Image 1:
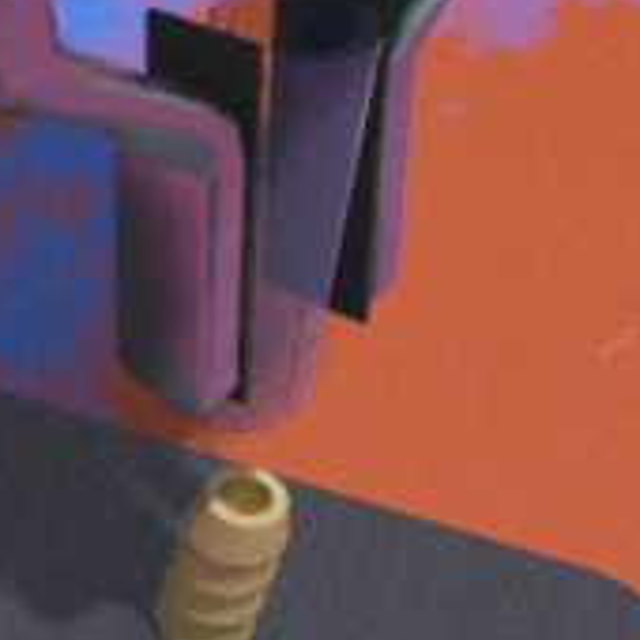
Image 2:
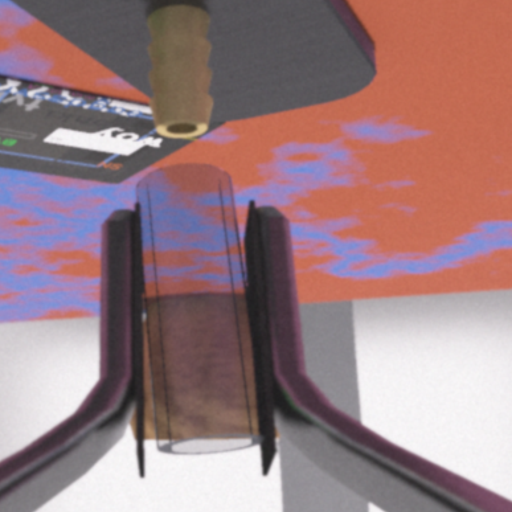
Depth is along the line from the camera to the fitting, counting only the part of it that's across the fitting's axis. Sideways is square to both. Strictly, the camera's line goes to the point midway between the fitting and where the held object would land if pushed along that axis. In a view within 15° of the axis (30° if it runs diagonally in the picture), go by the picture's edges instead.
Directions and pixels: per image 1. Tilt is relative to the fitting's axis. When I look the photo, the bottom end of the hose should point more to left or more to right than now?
left

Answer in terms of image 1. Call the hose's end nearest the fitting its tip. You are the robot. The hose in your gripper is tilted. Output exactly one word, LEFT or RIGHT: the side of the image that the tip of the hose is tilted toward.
RIGHT

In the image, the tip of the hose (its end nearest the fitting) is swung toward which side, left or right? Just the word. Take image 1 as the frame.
right

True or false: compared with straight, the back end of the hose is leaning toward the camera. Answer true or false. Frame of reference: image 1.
false

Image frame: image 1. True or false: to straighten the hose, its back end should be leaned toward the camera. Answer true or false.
true

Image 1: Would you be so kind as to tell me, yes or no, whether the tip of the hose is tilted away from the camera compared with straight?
No

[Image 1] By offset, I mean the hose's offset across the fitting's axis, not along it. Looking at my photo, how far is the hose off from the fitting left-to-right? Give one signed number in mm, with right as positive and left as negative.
-3 mm

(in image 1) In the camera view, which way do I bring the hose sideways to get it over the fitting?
To the right

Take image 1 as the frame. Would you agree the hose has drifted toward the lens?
No

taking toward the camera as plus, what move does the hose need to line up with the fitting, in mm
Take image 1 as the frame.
+2 mm

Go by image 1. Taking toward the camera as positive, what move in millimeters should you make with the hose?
2 mm
